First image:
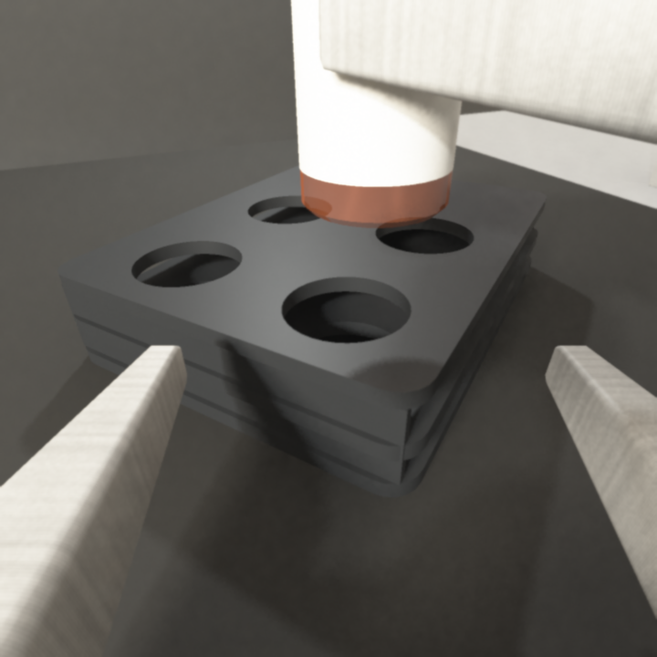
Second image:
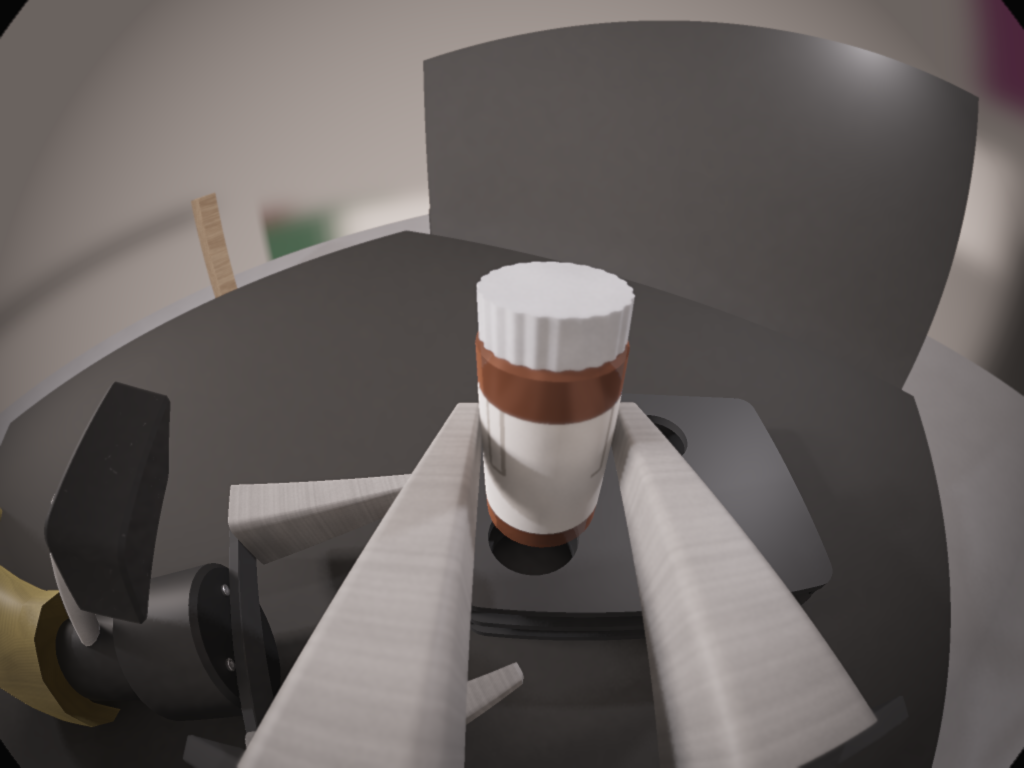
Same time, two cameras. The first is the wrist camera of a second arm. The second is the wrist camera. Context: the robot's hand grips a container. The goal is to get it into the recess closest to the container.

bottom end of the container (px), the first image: (373, 204)
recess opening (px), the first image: (345, 306)
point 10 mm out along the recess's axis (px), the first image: (346, 277)
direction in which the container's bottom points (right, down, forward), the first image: [0.02, 0.84, 0.55]
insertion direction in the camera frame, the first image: [0.02, 0.84, 0.55]
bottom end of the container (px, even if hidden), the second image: (541, 504)
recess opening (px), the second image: (533, 535)
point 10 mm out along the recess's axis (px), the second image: (534, 522)
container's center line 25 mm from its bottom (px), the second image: (545, 457)
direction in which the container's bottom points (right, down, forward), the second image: [0.00, 0.81, 0.59]
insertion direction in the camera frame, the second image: [0.00, 0.81, 0.59]
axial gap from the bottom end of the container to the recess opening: 32.4 mm
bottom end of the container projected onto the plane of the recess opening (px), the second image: (537, 549)
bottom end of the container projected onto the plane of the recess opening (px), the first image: (370, 309)
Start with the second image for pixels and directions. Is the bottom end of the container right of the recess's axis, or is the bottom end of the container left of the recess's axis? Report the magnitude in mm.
2.0 mm right
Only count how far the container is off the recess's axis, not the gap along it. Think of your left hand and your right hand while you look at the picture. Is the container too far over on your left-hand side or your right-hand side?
It's too far over on the right-hand side.
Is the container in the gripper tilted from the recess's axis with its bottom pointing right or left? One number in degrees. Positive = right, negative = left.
0
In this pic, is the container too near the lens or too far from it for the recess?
Too near
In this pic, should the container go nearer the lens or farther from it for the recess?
Farther
